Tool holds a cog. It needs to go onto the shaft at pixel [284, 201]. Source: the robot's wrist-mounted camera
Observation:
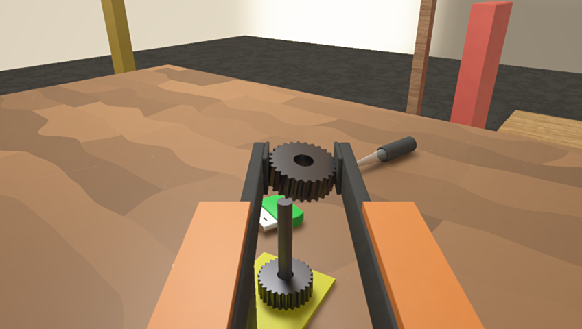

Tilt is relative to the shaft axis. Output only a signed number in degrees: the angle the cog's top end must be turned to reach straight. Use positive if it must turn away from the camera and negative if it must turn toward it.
10
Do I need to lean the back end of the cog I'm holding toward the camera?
No.
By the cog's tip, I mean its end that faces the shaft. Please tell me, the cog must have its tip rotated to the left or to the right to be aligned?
To the right.
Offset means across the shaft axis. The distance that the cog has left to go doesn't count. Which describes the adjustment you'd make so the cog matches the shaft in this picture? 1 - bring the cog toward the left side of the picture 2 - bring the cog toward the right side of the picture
1
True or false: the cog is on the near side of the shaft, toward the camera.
True
